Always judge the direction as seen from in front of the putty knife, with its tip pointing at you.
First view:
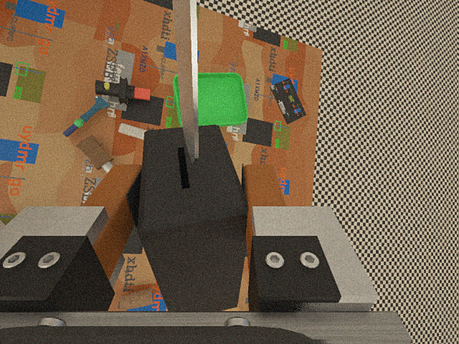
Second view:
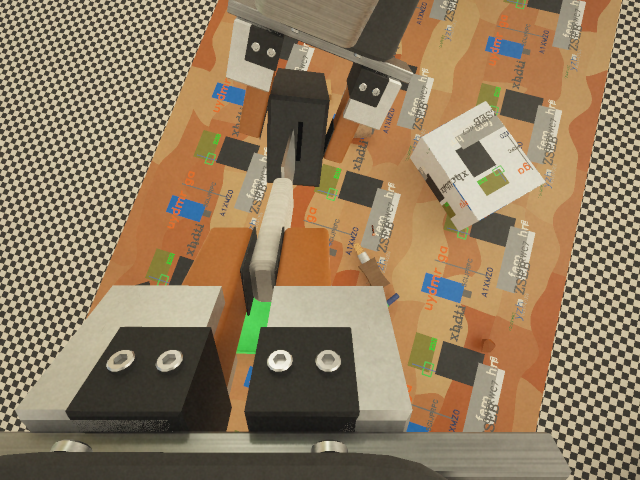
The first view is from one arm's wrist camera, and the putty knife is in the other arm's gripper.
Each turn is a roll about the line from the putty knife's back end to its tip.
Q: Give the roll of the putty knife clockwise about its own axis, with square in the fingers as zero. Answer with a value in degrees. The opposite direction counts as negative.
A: 0.0

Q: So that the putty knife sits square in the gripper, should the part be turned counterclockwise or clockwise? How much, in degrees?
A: 0.0°
